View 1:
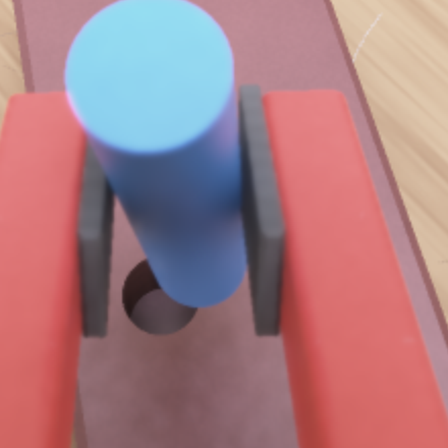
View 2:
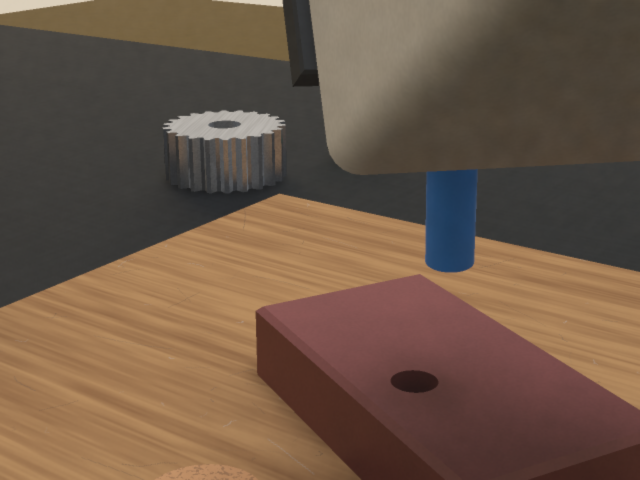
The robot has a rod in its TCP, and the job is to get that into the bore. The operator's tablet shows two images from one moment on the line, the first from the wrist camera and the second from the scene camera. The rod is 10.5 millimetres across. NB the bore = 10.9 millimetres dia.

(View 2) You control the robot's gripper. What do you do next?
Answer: Swing the rod's upper end 6 deg away from the camera, pivoting on its tip. Shift the rod 6.8 mm left and 2.1 mm away from the camera. Then guide it straight in.
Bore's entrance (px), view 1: (161, 294)
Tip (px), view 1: (199, 258)
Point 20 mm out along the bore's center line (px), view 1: (154, 249)
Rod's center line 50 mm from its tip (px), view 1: (155, 94)
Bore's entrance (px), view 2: (414, 381)
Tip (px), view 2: (449, 261)
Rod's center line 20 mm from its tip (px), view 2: (451, 175)
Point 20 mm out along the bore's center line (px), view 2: (416, 300)
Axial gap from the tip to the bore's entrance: 30.5 mm
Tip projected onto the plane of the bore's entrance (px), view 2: (444, 387)
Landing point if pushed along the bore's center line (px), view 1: (201, 327)
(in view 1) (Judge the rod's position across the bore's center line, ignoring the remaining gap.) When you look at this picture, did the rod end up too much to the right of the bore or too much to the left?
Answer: right
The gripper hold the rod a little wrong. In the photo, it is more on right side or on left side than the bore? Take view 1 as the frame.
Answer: Right side
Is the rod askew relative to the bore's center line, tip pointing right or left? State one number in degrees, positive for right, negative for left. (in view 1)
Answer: 3
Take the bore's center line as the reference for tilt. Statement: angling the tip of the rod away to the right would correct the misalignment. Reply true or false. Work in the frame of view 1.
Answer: false
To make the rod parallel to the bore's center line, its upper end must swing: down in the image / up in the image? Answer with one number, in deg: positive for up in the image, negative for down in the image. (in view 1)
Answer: 5
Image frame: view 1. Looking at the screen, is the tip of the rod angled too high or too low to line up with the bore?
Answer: Too high
